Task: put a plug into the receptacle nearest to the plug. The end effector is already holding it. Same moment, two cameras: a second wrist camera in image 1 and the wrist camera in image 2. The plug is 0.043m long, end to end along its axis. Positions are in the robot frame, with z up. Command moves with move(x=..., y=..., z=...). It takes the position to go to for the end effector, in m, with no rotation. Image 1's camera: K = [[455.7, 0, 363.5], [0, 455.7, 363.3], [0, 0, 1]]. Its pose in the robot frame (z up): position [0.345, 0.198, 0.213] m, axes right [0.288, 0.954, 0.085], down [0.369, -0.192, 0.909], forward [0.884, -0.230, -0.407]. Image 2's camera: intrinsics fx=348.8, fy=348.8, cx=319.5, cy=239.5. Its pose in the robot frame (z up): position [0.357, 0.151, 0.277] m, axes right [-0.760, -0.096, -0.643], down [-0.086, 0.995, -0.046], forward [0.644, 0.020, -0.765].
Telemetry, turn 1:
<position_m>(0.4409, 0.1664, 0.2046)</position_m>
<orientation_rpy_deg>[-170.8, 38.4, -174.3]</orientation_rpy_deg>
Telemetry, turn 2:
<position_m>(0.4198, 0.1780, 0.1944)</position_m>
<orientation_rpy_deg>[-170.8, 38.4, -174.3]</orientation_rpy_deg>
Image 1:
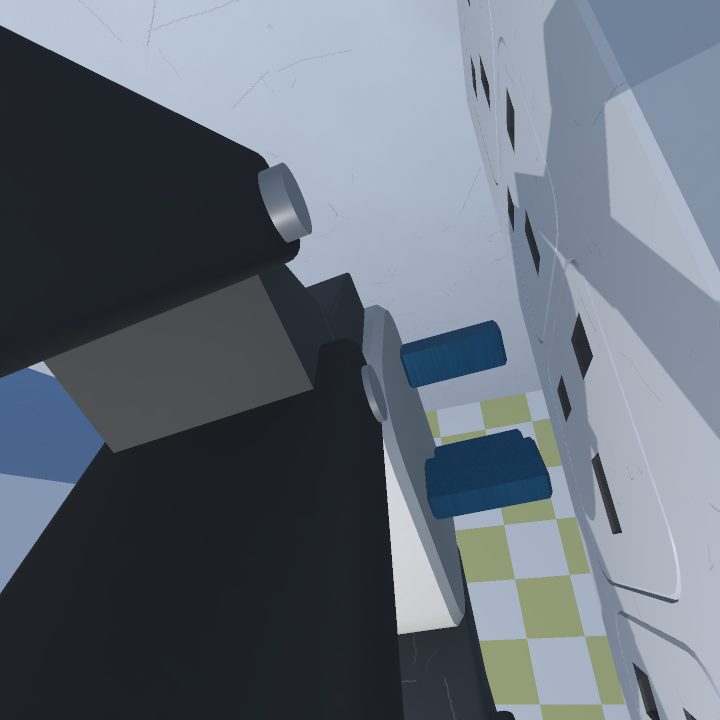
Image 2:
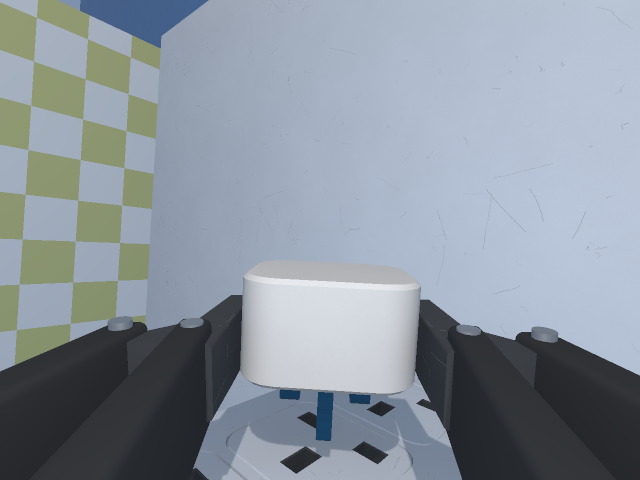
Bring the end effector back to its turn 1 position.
move(x=0.4409, y=0.1664, z=0.2046)
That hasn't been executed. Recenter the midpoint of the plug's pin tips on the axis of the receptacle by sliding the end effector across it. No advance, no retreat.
move(x=0.4184, y=0.1780, z=0.1970)
